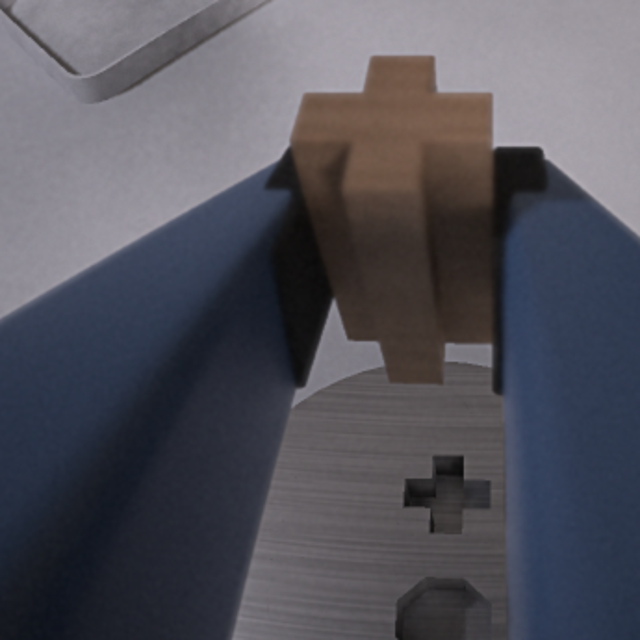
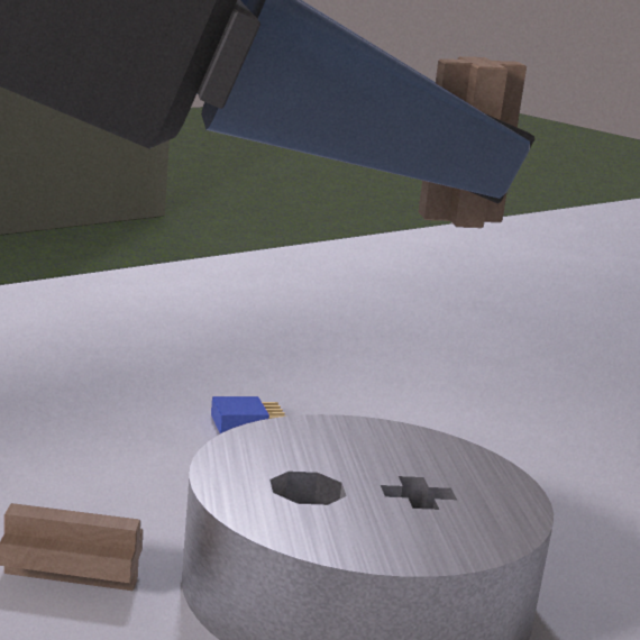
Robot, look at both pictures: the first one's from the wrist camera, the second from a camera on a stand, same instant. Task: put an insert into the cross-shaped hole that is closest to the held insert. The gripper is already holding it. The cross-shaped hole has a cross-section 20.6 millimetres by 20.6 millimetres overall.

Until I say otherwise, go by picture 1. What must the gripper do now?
It's lined up and straight, so push it straight in.
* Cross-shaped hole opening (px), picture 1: x=447, y=493
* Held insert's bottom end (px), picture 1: x=421, y=322
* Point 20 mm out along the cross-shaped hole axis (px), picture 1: x=442, y=466
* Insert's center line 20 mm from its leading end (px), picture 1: x=408, y=236
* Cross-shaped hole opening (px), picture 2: x=418, y=492
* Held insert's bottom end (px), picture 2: x=459, y=218
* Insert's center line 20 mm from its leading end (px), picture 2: x=470, y=142
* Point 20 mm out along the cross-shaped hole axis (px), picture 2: x=427, y=428
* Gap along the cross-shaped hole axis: 80.4 mm
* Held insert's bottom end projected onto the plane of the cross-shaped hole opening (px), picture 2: x=418, y=492
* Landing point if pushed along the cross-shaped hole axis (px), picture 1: x=447, y=494
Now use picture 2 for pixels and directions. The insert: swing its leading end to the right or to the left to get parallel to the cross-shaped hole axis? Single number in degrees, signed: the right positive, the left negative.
0
